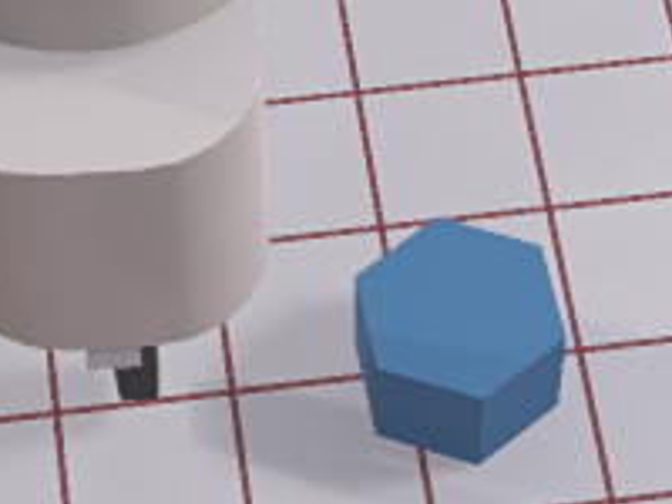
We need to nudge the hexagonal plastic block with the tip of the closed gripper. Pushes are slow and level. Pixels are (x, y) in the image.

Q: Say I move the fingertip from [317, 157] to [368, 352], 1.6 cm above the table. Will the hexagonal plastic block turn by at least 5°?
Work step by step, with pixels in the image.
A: In the image, it goes mostly down.
The center of mass is at [458, 341]. Projected to the push's height, it's at [458, 335].
The push's line passes left of the center of mass.
Pushing down, left of the center of mass, turns it counterclockwise.
Answer: Yes.
